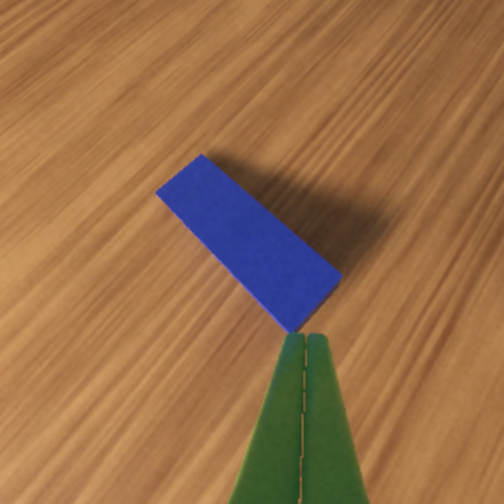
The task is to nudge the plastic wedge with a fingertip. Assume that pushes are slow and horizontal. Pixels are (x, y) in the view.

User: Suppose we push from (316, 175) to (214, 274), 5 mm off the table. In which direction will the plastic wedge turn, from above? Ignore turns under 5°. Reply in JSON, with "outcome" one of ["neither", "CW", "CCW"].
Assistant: {"outcome": "CCW"}
